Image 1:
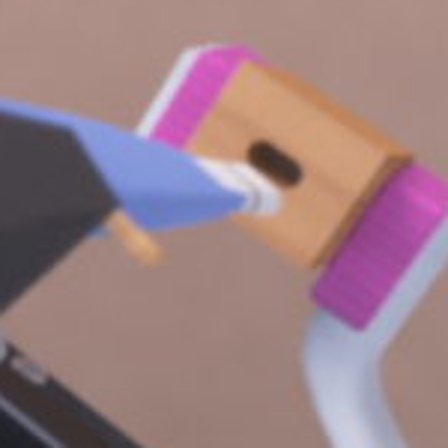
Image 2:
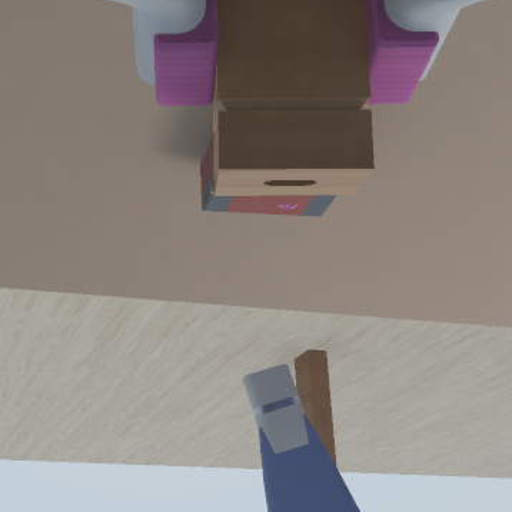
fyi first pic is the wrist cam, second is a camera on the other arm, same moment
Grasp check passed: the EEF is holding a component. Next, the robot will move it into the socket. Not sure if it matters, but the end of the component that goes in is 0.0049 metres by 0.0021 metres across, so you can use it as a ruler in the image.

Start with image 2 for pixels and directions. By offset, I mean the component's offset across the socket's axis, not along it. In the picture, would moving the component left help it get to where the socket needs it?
No

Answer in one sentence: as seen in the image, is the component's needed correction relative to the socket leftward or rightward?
Its needed correction is rightward.

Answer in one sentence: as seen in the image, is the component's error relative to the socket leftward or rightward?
Its error is leftward.

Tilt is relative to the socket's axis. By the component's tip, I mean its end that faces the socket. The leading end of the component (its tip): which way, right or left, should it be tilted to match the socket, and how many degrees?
Right, 17°

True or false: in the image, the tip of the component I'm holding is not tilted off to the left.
False

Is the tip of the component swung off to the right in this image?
No.

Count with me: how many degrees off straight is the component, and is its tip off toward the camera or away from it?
5 degrees, away from the camera.
